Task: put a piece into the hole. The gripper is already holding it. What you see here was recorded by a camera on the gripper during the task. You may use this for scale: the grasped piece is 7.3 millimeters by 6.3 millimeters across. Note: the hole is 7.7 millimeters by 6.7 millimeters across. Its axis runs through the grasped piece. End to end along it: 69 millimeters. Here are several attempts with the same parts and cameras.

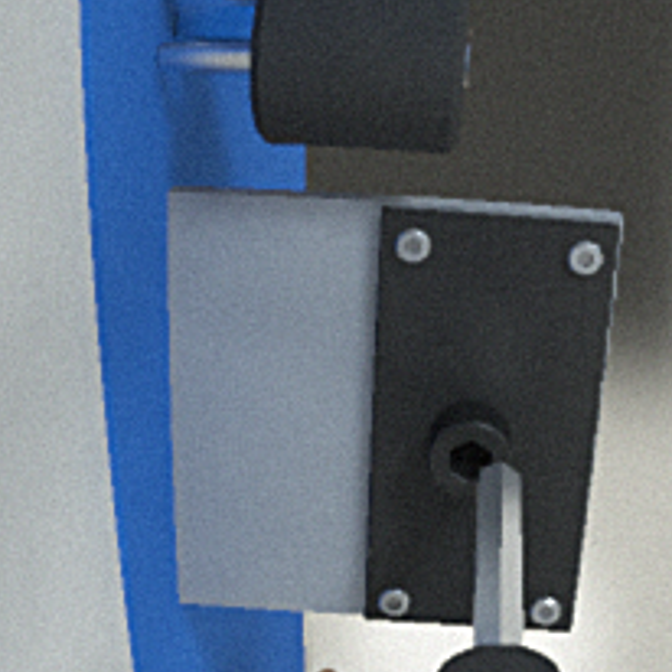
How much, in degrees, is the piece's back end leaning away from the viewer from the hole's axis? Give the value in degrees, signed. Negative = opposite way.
1
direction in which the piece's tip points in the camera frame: [0.03, -0.48, 0.88]

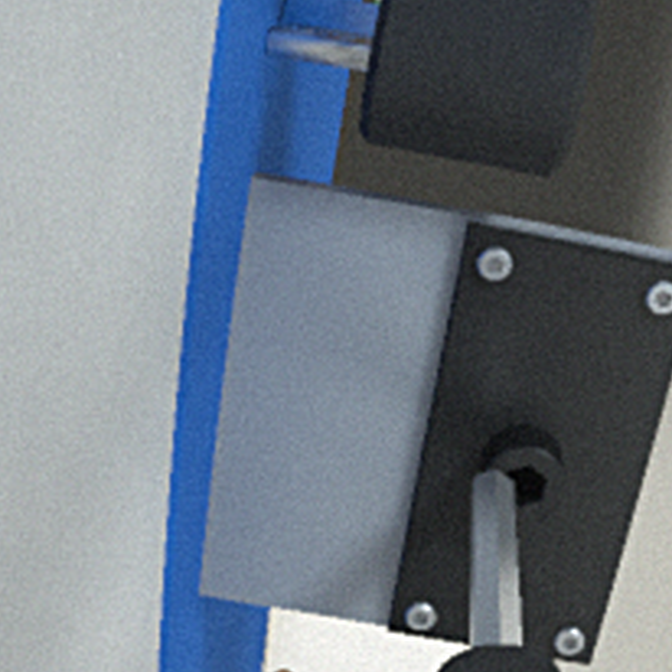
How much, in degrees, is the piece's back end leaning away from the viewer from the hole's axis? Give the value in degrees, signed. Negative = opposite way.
1
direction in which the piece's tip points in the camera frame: [0.01, -0.46, 0.89]
